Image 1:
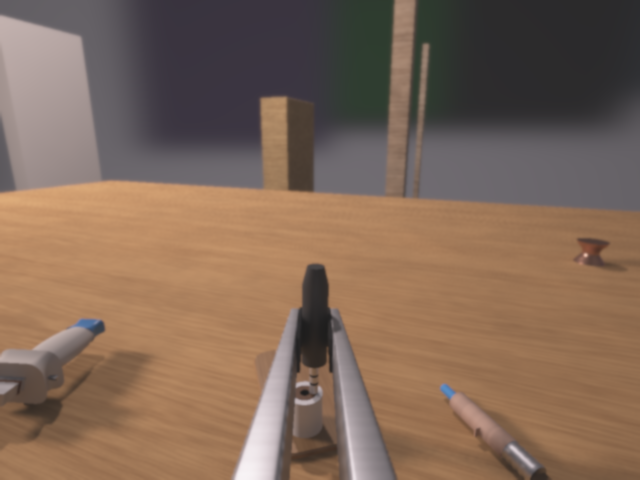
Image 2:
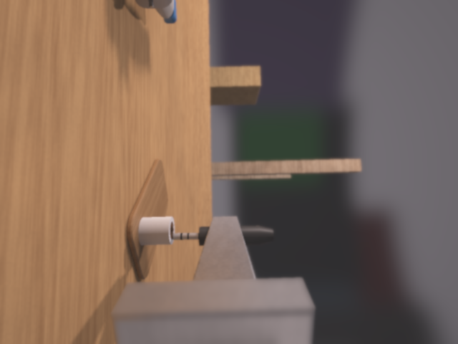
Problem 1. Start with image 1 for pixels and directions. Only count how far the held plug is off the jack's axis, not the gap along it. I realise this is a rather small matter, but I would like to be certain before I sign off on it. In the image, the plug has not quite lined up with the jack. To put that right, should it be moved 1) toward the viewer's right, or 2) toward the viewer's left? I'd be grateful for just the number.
2
